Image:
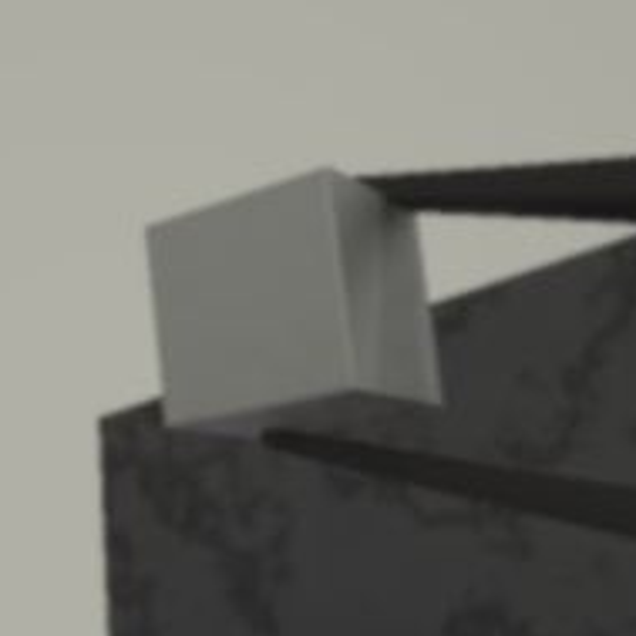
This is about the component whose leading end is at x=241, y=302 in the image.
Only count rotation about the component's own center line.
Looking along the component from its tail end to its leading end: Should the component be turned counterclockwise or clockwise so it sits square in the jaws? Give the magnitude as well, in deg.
Counterclockwise, 18 degrees
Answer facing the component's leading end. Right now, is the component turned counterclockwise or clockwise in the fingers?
Counterclockwise
